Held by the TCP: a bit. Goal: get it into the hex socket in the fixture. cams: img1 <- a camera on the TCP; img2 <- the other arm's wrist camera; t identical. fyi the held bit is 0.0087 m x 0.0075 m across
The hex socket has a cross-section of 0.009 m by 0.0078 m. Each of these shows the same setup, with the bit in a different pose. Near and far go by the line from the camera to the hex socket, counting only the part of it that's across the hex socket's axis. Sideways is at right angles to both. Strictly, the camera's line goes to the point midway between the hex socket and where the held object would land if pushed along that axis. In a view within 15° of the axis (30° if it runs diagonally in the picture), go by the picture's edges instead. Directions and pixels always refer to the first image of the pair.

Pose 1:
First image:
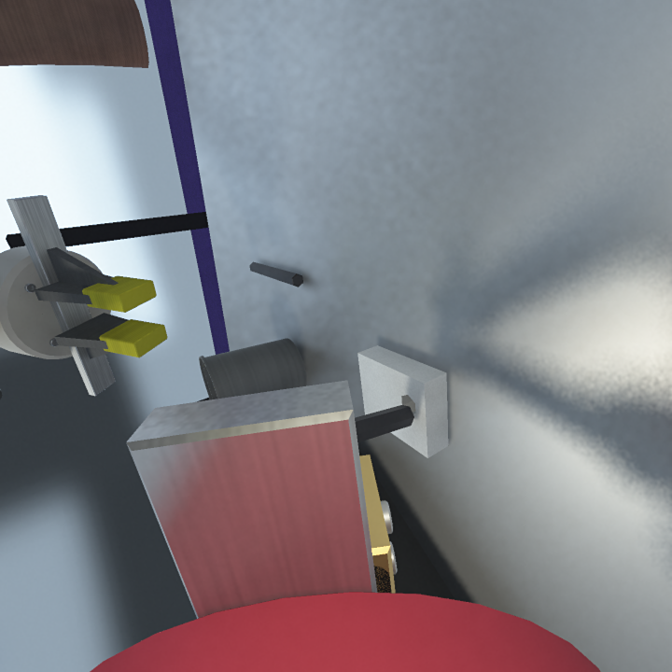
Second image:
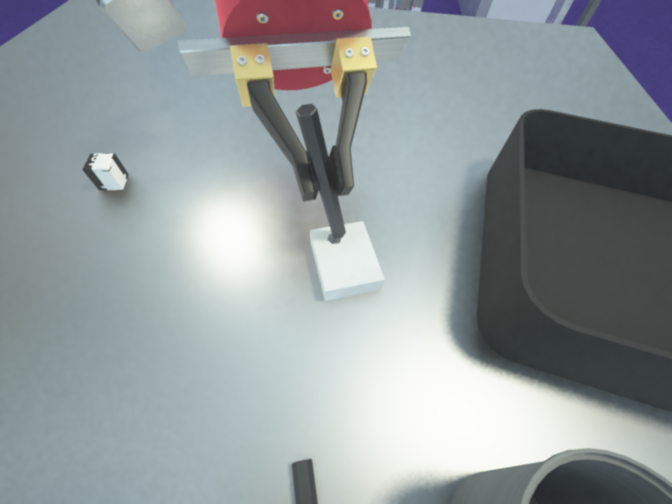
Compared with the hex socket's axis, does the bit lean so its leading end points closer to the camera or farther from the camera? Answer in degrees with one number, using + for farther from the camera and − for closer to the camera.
8.8
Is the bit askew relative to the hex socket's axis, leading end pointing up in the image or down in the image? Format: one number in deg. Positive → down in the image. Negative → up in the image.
7.9
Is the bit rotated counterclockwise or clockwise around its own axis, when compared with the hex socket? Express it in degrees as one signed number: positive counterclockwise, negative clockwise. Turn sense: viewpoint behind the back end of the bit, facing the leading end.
-16.1
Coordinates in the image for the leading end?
(407, 414)

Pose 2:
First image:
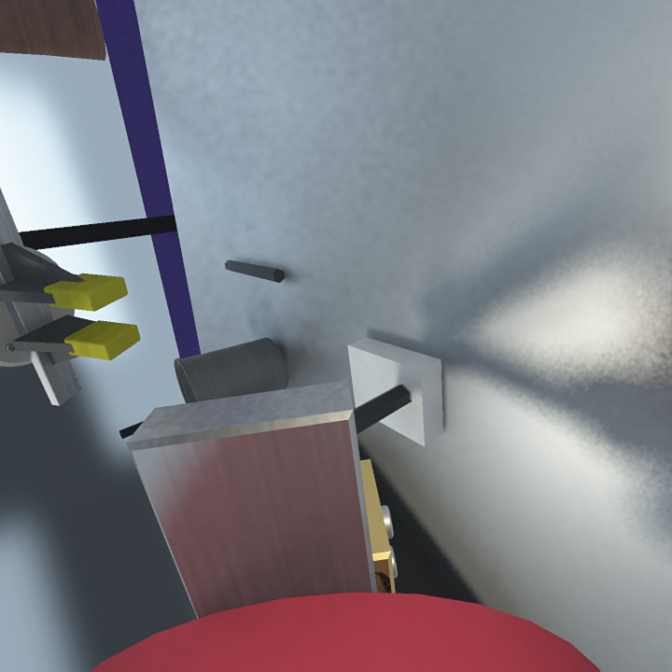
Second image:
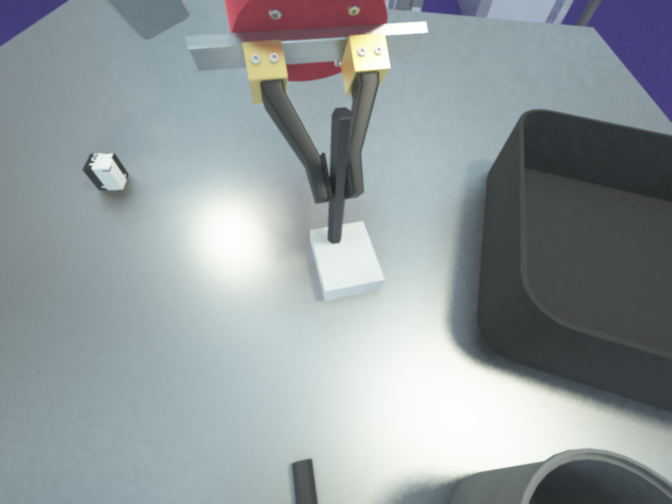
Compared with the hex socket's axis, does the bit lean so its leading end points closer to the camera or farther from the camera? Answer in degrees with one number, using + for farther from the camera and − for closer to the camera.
0.0
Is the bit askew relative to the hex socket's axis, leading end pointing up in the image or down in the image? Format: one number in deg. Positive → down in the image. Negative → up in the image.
0.0
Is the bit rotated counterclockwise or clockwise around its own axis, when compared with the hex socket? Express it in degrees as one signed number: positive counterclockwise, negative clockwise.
0.0
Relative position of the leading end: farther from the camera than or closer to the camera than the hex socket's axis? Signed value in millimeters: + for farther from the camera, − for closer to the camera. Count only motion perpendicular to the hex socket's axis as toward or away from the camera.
0
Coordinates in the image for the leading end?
(403, 393)

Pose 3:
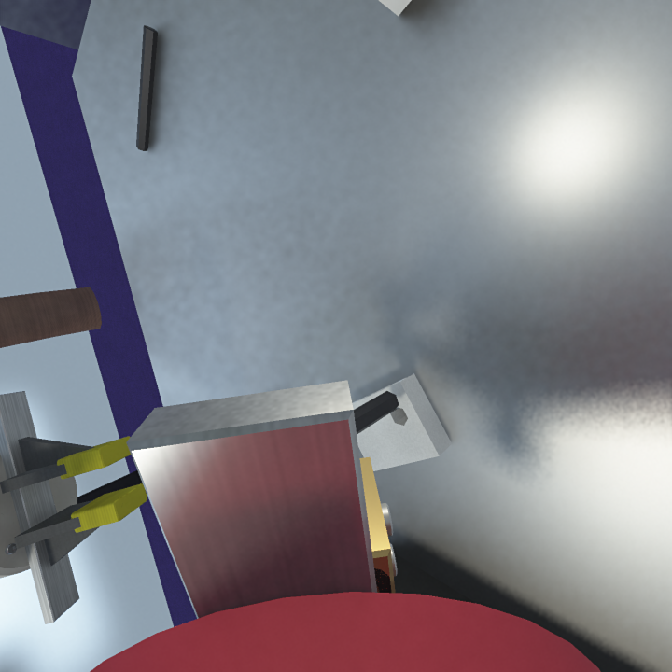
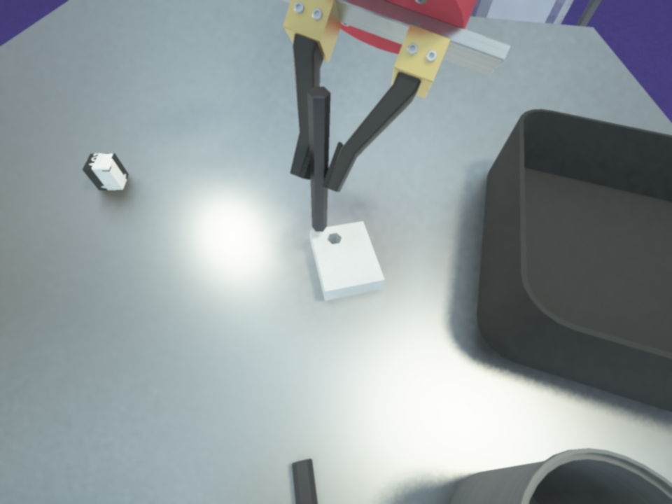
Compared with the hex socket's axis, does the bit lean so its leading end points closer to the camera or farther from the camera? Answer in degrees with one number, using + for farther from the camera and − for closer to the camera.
0.0
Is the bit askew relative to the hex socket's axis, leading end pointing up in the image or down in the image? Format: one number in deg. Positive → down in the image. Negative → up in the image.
0.0
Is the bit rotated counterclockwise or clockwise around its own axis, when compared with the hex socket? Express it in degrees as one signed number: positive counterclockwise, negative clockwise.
-13.1
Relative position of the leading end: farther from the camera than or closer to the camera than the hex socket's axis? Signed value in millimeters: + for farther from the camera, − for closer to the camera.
-7
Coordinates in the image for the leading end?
(391, 400)

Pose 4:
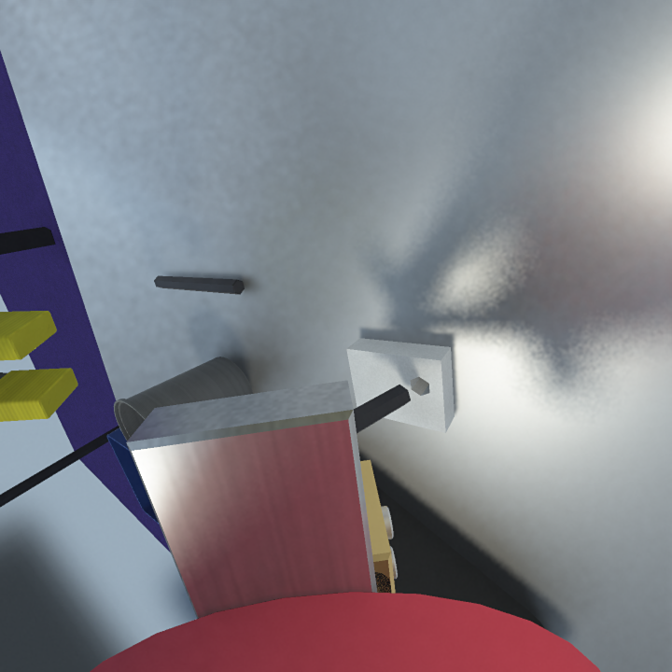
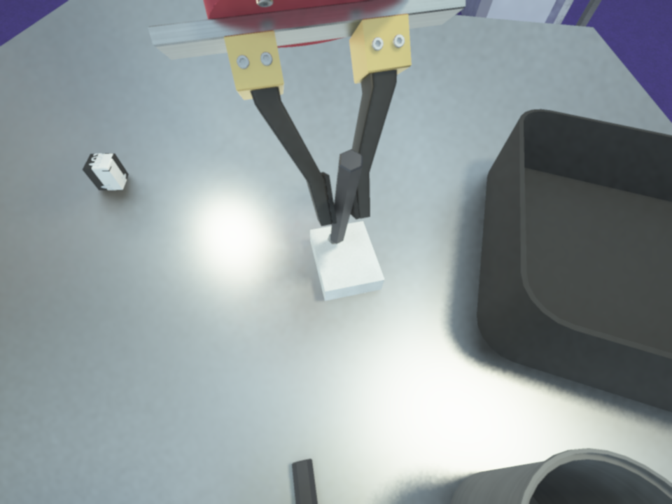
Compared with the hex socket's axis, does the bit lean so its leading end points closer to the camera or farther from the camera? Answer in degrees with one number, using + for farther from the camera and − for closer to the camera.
-7.6
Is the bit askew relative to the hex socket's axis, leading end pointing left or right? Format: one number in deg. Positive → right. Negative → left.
17.0
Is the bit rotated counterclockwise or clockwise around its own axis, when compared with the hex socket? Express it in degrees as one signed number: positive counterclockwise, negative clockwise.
14.8
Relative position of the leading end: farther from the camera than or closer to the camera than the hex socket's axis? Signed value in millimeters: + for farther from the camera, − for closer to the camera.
2
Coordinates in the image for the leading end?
(403, 393)

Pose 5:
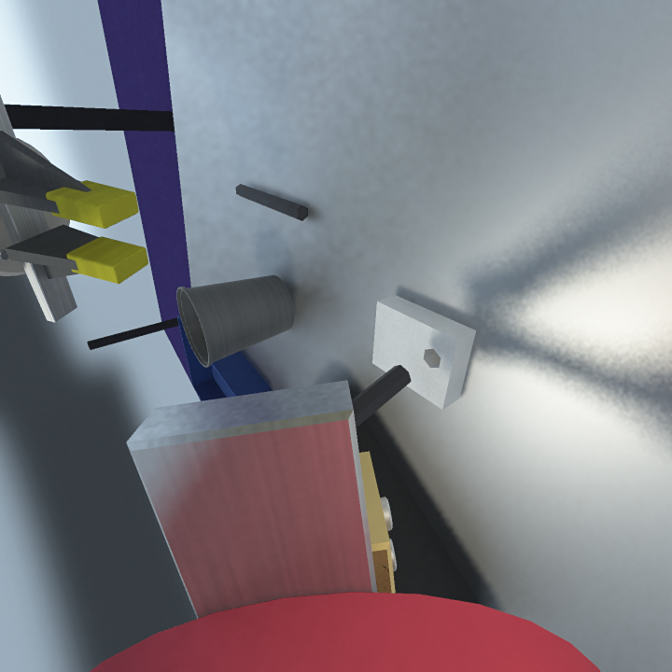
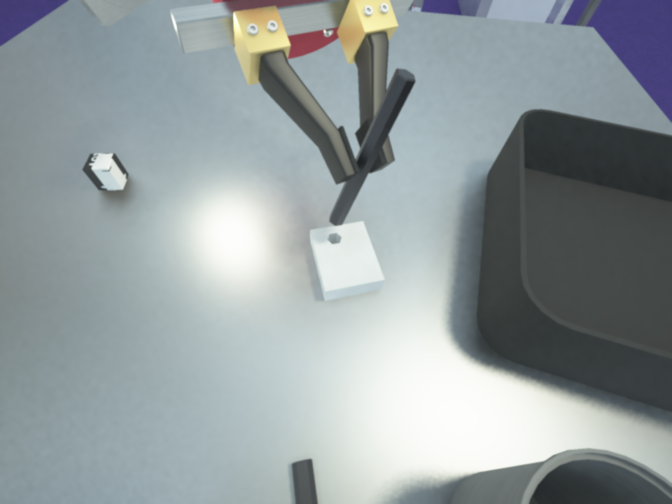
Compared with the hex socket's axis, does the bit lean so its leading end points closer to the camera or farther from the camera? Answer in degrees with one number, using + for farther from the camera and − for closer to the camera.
-12.7
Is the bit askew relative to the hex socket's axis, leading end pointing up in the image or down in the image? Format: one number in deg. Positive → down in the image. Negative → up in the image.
-10.2
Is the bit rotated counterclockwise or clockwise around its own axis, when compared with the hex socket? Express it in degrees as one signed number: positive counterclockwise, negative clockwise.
11.9
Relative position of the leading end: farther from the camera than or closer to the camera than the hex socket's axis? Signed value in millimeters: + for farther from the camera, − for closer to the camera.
0
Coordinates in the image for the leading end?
(403, 372)

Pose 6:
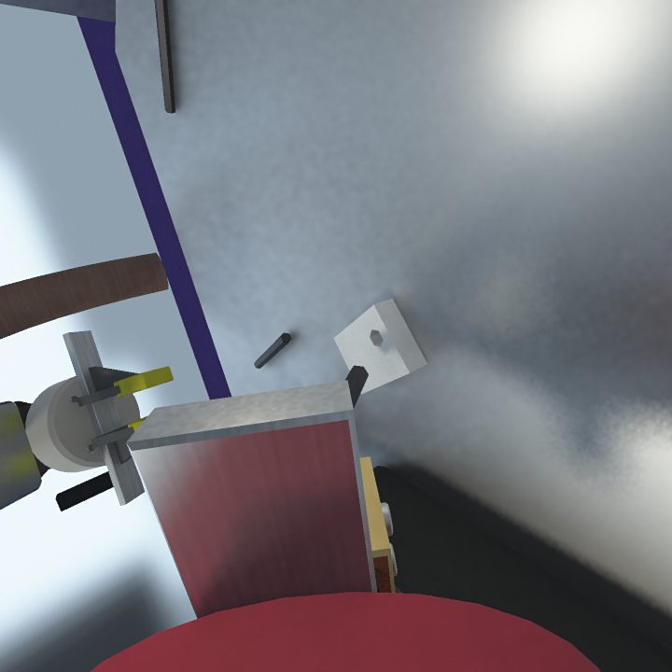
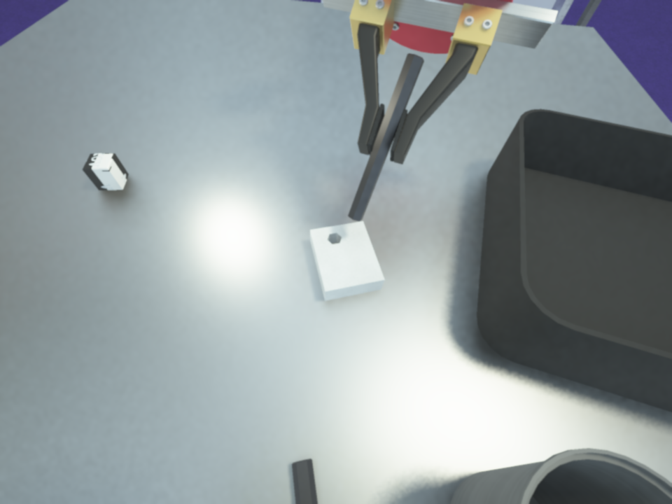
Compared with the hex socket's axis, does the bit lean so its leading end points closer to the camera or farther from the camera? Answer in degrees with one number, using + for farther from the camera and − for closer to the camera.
26.8
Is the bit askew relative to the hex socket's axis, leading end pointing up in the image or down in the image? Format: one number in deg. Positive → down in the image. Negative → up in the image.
-20.7
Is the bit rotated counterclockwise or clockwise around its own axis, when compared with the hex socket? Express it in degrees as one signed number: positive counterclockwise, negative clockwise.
-11.5
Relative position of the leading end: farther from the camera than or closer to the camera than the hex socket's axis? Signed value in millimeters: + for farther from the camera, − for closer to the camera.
0
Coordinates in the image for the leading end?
(359, 372)
